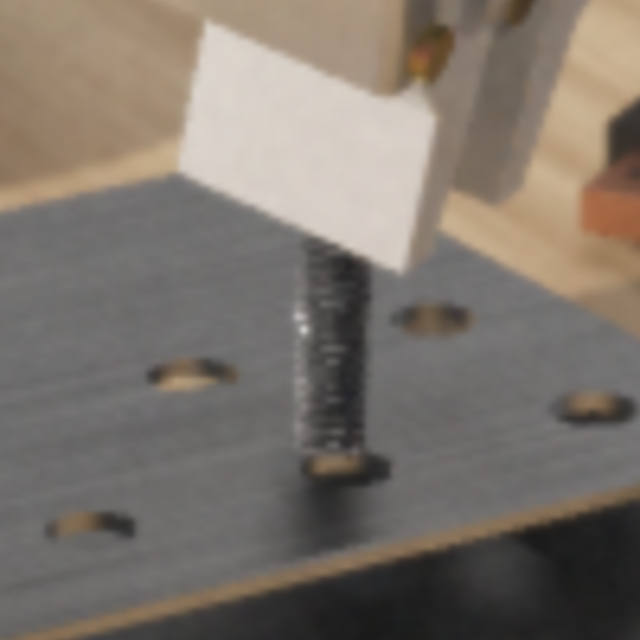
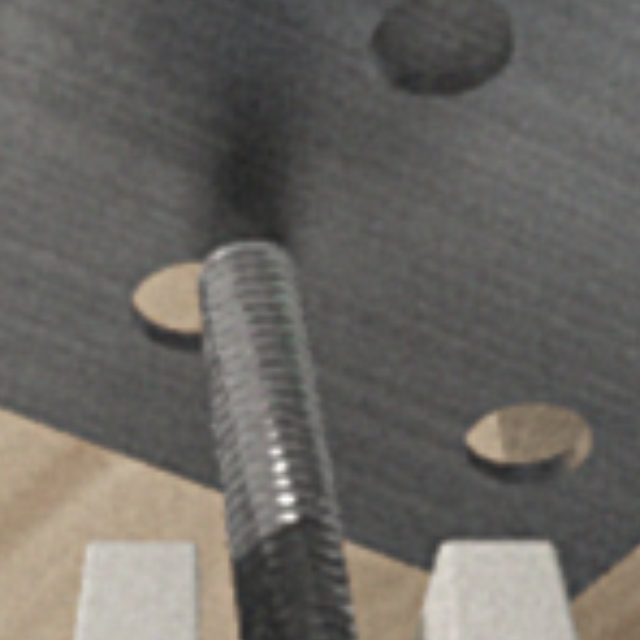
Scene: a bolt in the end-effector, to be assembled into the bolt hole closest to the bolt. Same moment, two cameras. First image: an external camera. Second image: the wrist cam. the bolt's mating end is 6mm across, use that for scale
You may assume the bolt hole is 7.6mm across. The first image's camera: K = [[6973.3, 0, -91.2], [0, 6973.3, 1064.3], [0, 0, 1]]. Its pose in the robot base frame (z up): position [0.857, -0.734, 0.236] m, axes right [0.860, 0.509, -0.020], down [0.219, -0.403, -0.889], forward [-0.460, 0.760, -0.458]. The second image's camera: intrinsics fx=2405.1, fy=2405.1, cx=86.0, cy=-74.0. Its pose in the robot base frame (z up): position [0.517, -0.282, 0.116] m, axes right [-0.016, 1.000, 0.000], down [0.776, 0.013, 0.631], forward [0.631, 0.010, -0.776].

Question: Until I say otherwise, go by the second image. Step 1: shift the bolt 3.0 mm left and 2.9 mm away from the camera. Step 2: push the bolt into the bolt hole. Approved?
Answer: Not yet. Swing the bolt's tail end 3 deg left, pivoting on its tip. Then make that move, and push it straight in.
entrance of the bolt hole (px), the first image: (348, 468)
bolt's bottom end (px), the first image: (328, 447)
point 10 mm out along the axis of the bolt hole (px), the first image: (349, 351)
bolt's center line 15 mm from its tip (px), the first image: (334, 268)
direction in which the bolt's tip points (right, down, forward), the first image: [-0.01, 0.91, 0.42]
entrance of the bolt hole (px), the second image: (197, 308)
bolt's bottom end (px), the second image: (248, 274)
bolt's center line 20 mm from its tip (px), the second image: (289, 573)
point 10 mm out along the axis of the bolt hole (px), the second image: (204, 448)
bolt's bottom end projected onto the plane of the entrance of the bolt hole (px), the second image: (247, 271)
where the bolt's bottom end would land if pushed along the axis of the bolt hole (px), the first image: (328, 450)
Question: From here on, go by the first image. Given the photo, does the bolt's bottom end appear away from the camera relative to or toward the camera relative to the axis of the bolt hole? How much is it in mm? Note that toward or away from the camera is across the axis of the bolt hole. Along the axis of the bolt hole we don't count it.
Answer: away, 3.9 mm
